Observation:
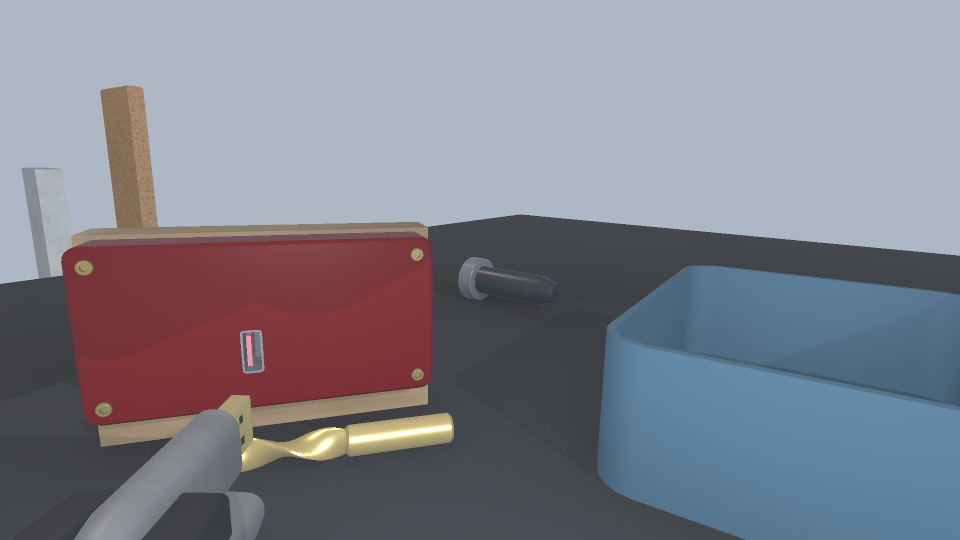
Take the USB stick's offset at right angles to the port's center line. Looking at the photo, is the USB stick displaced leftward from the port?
No

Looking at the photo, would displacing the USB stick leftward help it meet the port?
Yes

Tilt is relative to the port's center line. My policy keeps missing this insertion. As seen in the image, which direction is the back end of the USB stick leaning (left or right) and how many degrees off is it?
Left, 18 degrees

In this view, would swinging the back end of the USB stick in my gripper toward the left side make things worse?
Yes

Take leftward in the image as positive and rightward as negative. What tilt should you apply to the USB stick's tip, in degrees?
18°

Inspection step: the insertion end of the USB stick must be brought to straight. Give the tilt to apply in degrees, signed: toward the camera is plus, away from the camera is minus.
-5°

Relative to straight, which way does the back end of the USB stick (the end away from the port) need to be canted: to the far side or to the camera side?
Camera side

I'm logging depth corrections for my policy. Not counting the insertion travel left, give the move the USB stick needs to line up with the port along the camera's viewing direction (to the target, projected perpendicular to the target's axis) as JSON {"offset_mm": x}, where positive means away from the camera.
{"offset_mm": -4}

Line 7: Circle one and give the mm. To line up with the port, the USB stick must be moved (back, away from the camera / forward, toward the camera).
Forward, toward the camera, 4 mm
